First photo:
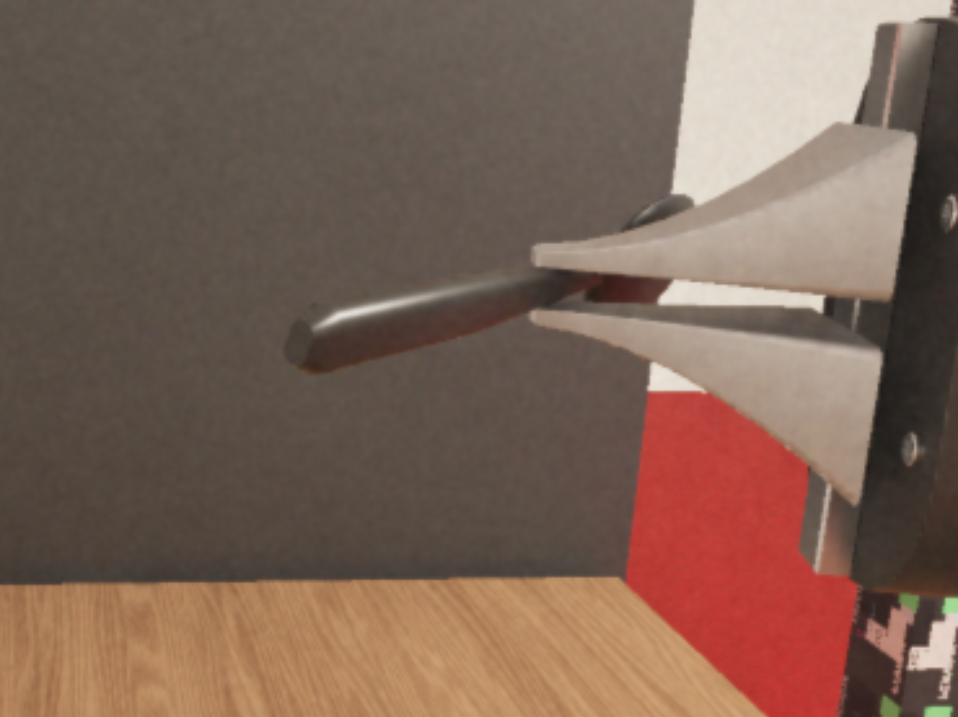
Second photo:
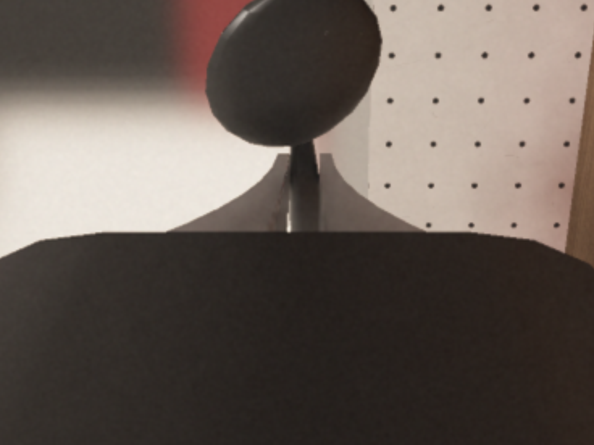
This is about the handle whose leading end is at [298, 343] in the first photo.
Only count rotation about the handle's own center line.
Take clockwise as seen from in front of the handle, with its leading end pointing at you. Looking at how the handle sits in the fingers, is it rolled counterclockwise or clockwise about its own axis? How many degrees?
clockwise, 19 degrees

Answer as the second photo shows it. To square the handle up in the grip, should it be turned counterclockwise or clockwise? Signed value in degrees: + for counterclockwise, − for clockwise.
-19

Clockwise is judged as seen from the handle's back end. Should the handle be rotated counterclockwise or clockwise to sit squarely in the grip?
clockwise
